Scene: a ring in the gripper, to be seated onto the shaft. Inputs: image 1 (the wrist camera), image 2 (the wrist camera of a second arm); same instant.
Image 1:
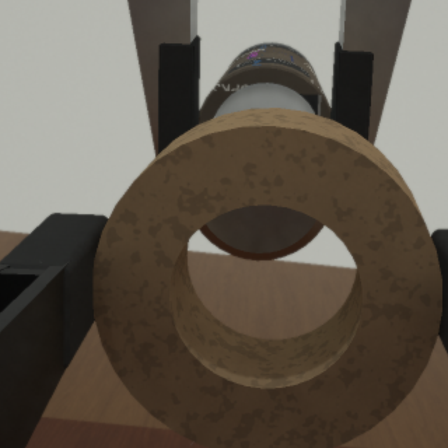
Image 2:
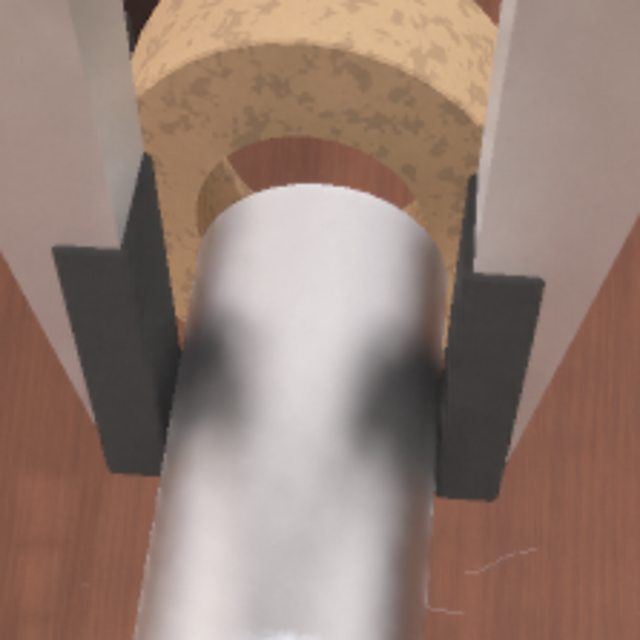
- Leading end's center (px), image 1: (271, 259)
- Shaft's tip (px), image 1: (259, 191)
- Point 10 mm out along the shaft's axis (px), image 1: (258, 207)
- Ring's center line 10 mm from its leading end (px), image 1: (267, 285)
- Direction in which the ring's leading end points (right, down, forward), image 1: [0.05, -0.17, 0.98]
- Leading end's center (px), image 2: (311, 234)
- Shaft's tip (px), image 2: (323, 266)
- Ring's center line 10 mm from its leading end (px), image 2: (323, 168)
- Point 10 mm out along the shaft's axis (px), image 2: (332, 190)
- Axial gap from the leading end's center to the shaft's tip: 11 mm
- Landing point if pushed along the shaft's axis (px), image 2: (301, 316)
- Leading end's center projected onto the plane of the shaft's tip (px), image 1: (272, 237)
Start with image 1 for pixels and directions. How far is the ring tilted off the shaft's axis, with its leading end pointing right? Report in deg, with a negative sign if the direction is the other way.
2.6
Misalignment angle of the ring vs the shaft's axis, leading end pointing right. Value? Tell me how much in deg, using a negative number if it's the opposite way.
2.6
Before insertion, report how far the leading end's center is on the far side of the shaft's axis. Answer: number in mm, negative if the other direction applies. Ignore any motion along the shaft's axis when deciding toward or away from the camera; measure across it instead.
8
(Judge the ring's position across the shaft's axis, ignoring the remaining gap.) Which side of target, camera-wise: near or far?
Far.
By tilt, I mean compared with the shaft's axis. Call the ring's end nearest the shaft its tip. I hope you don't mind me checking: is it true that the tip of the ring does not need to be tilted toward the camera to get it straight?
Yes
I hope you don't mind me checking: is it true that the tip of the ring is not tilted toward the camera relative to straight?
No
